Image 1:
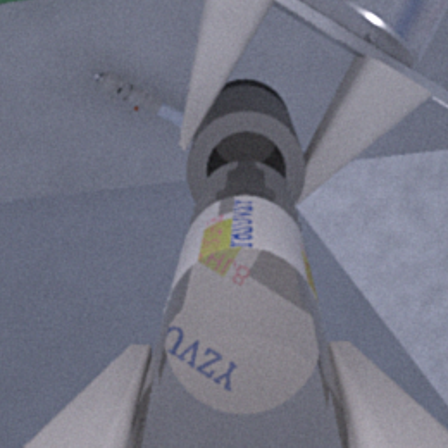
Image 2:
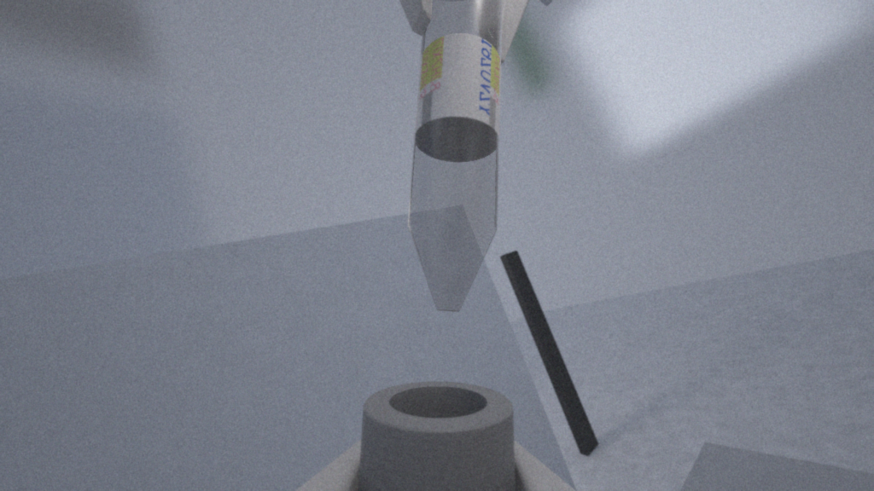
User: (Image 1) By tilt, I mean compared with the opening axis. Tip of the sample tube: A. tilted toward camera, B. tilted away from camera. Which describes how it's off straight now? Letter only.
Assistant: B

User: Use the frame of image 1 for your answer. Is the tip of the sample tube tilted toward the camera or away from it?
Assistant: away

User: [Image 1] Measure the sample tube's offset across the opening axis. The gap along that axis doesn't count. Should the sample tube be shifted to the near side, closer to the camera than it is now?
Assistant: No

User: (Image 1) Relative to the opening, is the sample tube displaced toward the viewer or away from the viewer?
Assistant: Toward the viewer
